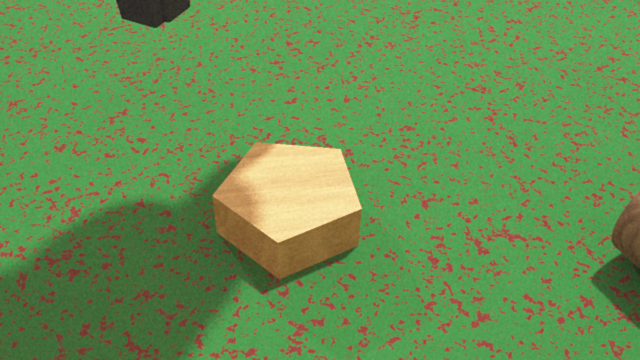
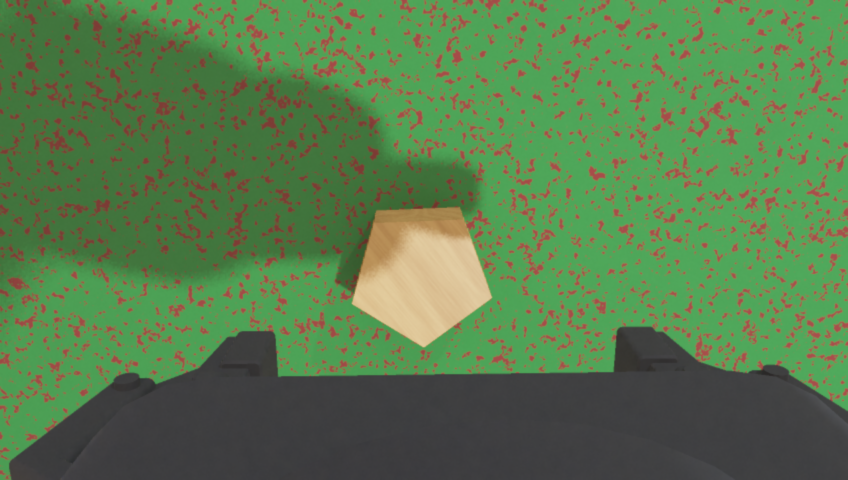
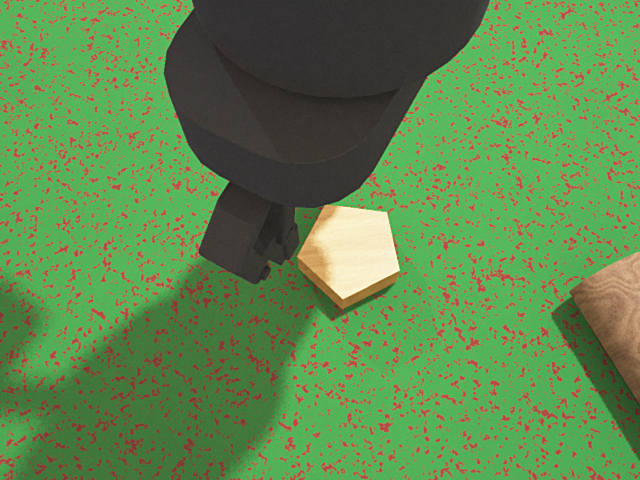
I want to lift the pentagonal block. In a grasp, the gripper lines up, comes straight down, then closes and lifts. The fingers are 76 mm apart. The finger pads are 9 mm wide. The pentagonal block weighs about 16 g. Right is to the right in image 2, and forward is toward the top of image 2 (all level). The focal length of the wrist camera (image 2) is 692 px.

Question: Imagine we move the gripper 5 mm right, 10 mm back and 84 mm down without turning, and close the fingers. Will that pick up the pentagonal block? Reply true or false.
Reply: true

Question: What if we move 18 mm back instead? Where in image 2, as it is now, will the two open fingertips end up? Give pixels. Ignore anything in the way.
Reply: (282, 427) and (608, 423)

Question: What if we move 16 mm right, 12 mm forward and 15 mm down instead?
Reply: (352, 281) and (665, 278)

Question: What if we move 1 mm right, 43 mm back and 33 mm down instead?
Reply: (312, 441) and (575, 437)

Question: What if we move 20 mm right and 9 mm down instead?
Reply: (370, 336) and (688, 333)

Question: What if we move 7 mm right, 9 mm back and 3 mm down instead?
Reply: (312, 384) and (637, 379)

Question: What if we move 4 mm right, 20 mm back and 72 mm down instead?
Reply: (332, 315) and (560, 312)

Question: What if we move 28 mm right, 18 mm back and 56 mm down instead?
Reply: (405, 328) and (649, 325)

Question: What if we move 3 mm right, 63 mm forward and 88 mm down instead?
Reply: (325, 55) and (561, 54)
